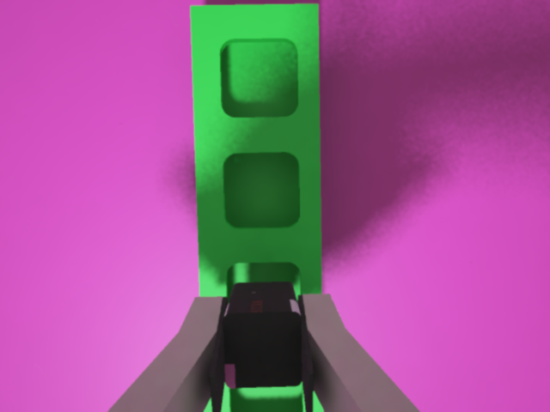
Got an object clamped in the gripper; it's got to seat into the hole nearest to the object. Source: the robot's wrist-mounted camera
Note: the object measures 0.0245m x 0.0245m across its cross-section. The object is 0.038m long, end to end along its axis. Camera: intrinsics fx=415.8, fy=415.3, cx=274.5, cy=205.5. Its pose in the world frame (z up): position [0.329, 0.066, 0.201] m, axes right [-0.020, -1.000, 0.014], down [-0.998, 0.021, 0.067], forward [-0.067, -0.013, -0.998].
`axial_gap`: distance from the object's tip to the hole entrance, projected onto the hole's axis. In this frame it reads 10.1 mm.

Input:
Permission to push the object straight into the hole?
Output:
Yes. It's lined up and straight, so push it straight in.

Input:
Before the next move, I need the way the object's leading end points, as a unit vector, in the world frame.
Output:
[0.00, 0.01, -1.00]

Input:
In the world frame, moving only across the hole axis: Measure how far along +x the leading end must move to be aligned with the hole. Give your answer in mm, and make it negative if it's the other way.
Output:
+2.0
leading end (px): [263, 311]
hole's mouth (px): [264, 299]
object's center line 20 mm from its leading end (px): [263, 329]
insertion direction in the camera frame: [-0.01, -0.07, 1.00]
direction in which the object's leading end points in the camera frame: [-0.02, -0.07, 1.00]
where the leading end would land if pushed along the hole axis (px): [264, 304]
